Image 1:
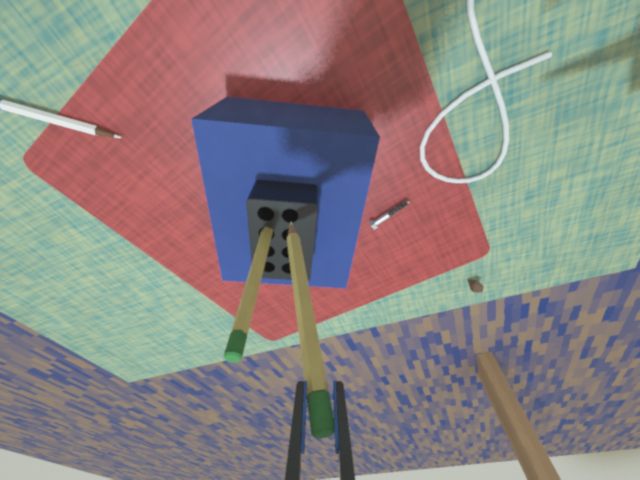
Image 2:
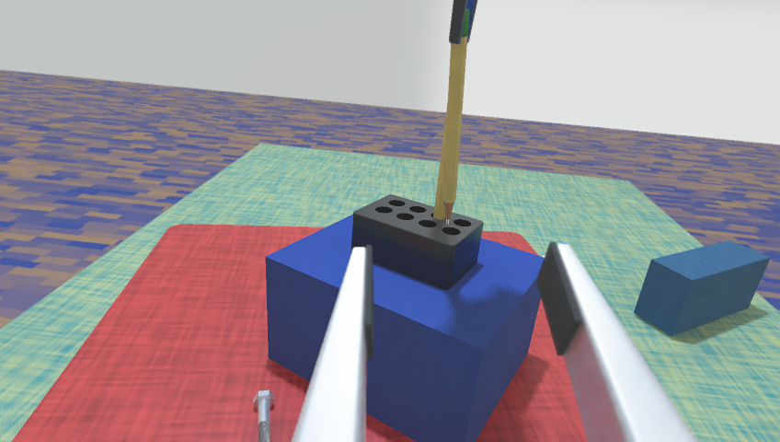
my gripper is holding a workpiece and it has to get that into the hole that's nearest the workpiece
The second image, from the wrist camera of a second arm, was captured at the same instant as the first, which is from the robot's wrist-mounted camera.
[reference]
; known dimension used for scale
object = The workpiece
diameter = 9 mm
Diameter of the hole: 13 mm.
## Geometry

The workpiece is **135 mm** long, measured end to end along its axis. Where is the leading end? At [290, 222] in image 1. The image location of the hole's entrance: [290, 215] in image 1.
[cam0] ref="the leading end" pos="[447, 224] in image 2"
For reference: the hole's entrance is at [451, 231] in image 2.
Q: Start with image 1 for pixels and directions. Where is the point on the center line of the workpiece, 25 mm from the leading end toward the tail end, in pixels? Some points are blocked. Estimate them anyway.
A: [294, 242]
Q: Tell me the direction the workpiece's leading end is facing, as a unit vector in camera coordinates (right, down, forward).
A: [-0.17, -0.61, 0.78]
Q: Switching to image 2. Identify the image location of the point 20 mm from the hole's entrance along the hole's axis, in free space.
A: [455, 203]
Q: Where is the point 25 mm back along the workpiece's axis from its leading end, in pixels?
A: [449, 192]
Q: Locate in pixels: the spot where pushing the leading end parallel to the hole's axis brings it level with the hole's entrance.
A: [446, 230]
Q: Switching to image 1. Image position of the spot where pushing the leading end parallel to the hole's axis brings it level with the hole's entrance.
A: [291, 219]
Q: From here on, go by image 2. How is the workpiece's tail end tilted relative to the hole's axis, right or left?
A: left
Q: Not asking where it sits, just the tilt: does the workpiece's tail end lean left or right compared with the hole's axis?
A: left
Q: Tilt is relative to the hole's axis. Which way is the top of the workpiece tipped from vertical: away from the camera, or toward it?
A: toward
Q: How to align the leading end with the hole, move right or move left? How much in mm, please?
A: 3.1 mm right
